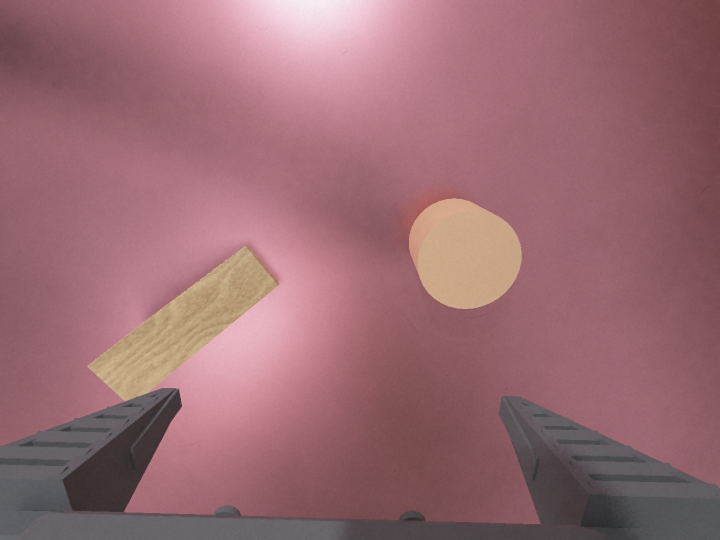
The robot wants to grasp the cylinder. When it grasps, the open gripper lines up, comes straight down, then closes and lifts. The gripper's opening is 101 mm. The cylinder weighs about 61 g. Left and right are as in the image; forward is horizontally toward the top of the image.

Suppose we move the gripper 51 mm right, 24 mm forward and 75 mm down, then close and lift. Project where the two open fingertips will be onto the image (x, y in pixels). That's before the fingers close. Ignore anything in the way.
[351, 258] and [558, 262]

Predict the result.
It's held firmly, and lifts cleanly.

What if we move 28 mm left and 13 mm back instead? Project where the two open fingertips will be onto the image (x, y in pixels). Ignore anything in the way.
[102, 427] and [408, 435]

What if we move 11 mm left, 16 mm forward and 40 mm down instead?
[194, 301] and [442, 305]

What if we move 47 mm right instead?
[329, 399] and [653, 407]
